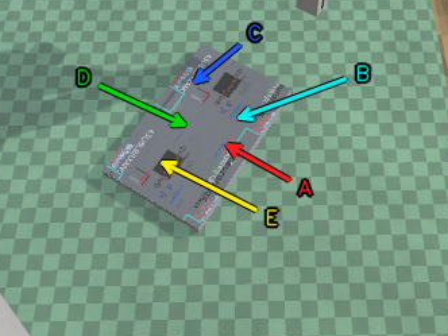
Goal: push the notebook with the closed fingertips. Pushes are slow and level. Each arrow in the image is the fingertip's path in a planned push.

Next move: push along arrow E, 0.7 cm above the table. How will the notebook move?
It slides, and turns clockwise by about 35° (seen from above).
